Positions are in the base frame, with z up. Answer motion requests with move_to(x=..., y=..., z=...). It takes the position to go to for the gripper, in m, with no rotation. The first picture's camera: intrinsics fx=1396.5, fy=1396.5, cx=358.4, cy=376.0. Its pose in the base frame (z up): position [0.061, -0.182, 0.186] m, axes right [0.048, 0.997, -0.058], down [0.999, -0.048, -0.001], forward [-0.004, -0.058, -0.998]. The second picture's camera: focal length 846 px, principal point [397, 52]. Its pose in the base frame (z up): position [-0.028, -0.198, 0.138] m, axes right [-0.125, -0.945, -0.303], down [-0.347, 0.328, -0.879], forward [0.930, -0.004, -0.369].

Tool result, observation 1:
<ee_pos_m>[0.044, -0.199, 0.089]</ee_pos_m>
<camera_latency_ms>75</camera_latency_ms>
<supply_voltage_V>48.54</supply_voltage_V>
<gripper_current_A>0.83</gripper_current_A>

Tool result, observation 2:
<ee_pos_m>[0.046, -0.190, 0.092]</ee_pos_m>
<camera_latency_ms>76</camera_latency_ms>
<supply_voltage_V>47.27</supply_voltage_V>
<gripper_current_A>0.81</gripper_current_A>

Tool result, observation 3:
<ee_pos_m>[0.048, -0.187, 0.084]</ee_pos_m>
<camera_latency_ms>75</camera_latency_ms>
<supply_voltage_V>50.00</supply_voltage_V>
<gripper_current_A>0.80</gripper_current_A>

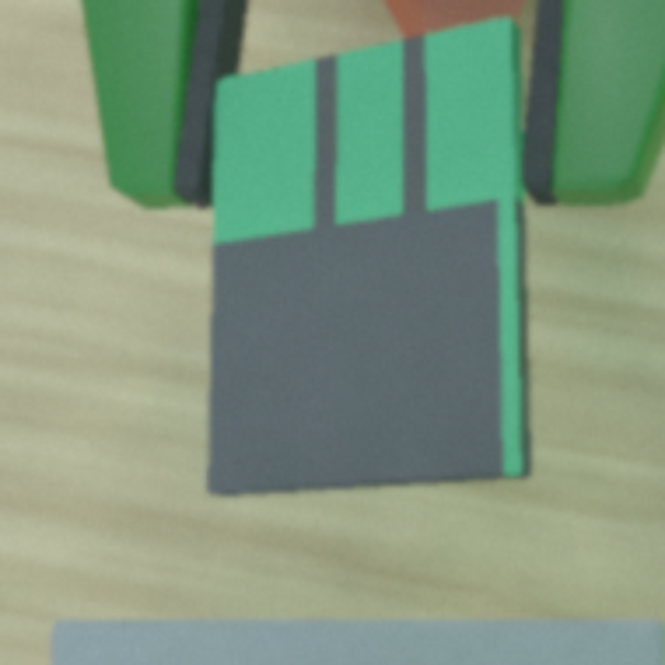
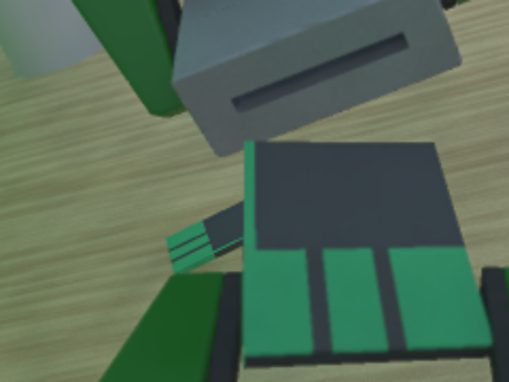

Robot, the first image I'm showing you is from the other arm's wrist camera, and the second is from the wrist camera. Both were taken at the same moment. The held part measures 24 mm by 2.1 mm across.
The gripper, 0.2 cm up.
move_to(x=0.048, y=-0.187, z=0.086)
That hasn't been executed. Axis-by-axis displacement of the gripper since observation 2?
[0.002, 0.003, -0.008]
